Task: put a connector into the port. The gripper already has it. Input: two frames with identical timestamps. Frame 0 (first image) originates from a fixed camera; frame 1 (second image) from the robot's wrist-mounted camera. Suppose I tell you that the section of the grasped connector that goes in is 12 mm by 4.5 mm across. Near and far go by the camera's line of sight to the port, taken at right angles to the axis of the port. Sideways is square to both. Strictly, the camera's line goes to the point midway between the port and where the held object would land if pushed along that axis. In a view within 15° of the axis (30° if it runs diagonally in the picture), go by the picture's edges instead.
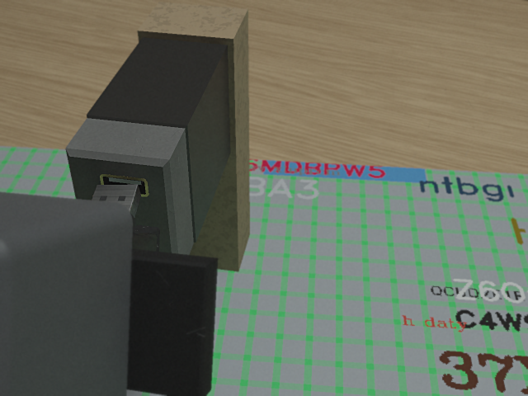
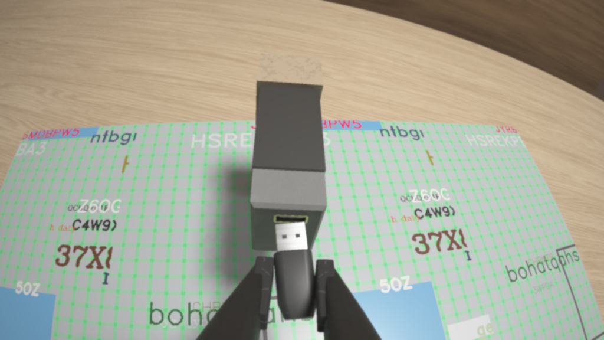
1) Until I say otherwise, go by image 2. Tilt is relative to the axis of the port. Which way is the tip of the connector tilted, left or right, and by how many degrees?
Left, 5 degrees

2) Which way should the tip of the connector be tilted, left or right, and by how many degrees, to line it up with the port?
Right, 5 degrees

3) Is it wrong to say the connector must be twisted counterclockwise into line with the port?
Yes

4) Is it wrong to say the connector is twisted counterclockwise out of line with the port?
No

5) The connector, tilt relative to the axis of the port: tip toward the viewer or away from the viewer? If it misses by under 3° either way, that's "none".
toward

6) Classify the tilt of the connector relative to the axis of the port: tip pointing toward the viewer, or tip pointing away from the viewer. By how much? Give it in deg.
toward, 7°

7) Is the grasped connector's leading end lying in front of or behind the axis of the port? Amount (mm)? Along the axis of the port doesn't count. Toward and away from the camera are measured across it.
in front, 1 mm

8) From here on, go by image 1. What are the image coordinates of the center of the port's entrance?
[124, 185]

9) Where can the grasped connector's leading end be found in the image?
[119, 189]

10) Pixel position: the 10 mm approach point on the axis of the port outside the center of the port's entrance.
[112, 207]

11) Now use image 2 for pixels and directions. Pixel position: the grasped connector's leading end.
[289, 224]

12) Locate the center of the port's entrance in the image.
[290, 219]

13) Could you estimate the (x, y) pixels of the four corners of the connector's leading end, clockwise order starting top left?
[274, 223], [304, 221], [304, 225], [275, 227]

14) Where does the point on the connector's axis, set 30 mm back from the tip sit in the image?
[297, 297]

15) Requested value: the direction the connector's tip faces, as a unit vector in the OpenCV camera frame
[-0.10, -0.86, 0.49]

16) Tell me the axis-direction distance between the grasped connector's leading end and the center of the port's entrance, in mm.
3 mm

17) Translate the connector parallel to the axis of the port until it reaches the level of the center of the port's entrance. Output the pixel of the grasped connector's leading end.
[289, 218]

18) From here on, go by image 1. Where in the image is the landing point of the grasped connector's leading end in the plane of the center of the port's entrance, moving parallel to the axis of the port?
[122, 183]
